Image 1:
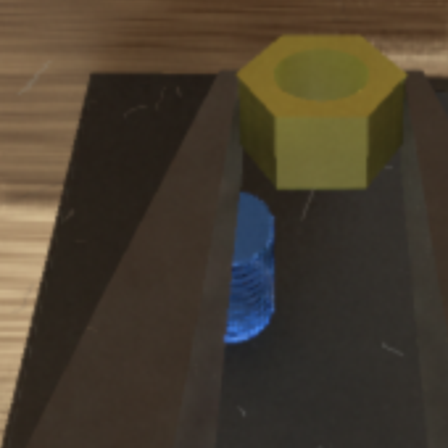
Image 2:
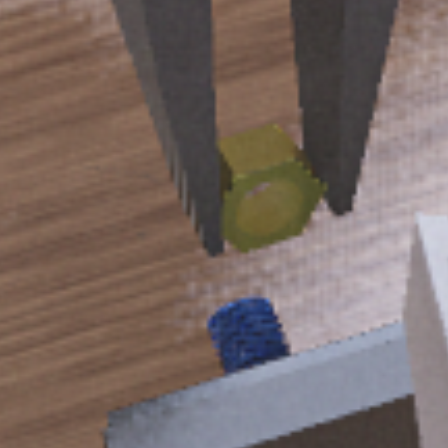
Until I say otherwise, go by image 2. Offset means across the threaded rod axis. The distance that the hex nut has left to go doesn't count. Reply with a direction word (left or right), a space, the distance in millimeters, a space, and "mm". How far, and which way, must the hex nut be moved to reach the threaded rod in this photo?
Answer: left 11.8 mm
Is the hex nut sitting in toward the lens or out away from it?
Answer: out
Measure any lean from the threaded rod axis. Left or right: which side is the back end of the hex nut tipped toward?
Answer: Left
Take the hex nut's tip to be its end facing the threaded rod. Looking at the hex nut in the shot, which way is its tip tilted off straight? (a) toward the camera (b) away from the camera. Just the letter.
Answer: a
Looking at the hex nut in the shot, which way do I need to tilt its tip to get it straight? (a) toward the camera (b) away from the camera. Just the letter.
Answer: b
